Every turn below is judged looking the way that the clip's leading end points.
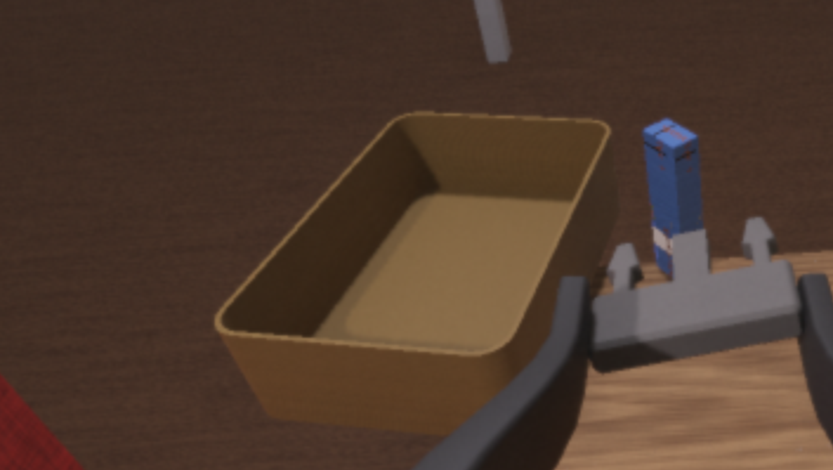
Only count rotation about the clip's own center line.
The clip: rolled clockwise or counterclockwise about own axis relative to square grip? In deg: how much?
counterclockwise, 12.7°
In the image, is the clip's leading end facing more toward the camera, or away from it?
away
